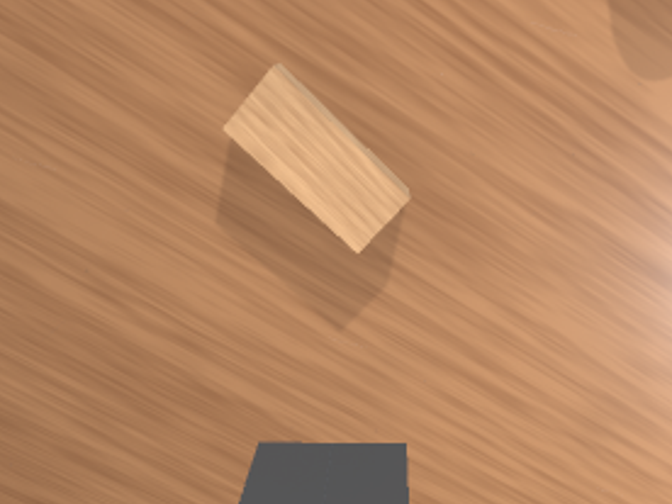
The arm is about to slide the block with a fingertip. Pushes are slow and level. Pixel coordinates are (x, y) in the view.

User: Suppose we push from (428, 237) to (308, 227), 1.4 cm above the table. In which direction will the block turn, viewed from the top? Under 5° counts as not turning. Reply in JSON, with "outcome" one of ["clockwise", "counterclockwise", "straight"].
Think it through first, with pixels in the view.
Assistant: In the view, it goes mostly left.
The center of mass is at (320, 160).
The push's line passes below the center of mass.
Pushing left, below the center of mass, turns it clockwise.
Answer: {"outcome": "clockwise"}
